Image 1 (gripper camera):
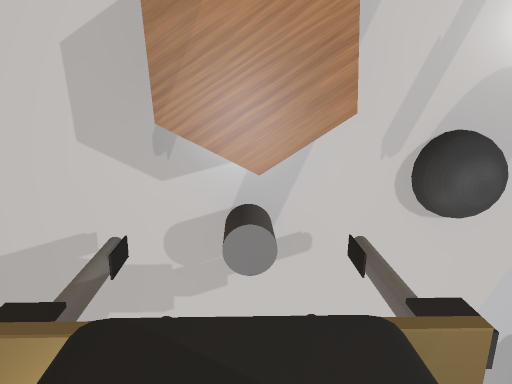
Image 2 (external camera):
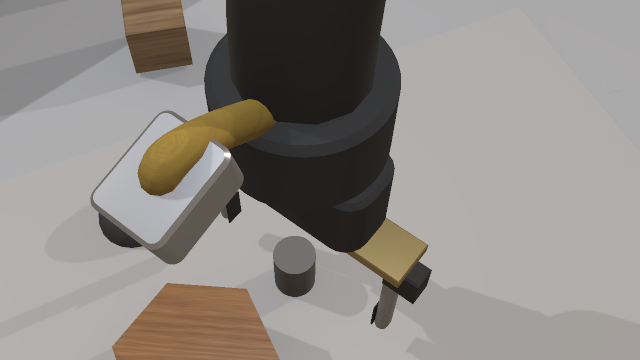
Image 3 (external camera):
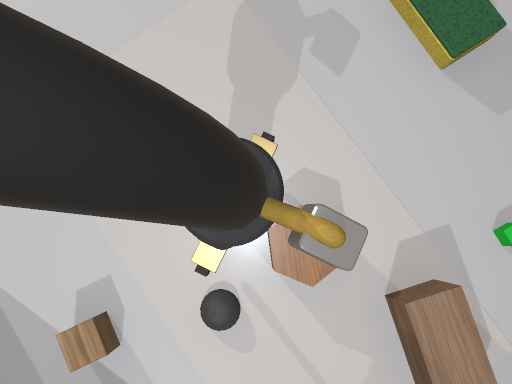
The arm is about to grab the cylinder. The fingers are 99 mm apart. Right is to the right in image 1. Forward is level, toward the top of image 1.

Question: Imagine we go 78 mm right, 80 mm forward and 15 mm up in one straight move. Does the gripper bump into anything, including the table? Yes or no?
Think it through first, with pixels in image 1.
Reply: Path of the gripper's tip: [239, 245] to [450, 53]
Height above the table: 20 mm to 35 mm
After 58 mm, a finger hits the hexagonal block at [213, 144].
Answer: Yes
